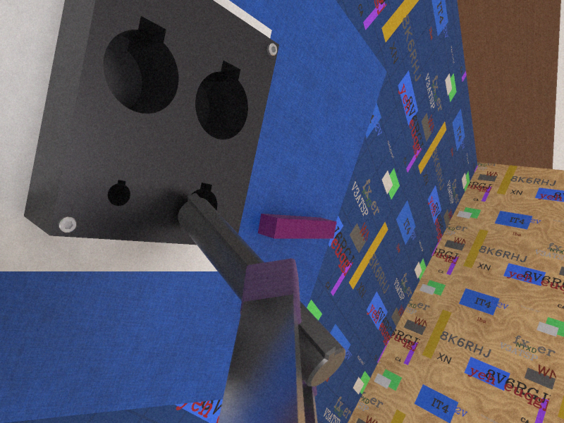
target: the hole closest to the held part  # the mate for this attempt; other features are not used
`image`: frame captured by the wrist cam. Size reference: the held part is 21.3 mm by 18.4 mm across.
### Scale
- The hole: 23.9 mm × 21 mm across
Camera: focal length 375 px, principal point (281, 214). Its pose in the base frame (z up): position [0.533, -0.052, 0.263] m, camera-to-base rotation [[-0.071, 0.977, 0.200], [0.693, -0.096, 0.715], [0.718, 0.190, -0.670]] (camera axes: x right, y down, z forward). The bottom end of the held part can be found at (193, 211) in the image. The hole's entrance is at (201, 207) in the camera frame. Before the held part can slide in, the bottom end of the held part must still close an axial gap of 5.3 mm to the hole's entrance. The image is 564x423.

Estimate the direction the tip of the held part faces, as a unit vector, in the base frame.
[-0.37, 0.06, -0.93]
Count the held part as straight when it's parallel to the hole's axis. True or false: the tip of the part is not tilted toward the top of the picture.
False
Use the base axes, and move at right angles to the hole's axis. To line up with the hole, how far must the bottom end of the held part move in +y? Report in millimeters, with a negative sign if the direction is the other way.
9
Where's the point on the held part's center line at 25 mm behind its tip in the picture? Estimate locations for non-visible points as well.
(217, 239)
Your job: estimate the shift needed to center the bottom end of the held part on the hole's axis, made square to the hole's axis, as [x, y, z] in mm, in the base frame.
[-0.6, 8.8, 0.0]
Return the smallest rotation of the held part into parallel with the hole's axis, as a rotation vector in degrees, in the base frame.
[-4, -21, 0]
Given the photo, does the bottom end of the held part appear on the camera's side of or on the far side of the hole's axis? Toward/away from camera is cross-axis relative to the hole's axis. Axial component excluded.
Camera's side
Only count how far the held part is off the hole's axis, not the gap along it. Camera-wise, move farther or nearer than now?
Farther
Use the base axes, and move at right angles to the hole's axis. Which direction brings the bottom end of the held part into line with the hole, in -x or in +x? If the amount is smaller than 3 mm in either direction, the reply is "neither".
neither
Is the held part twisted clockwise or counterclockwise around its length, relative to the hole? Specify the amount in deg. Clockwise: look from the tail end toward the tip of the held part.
34 degrees counterclockwise
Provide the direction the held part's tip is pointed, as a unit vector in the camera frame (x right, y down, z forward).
[-0.60, -0.54, 0.59]
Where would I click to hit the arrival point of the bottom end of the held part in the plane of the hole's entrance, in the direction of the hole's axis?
(187, 209)
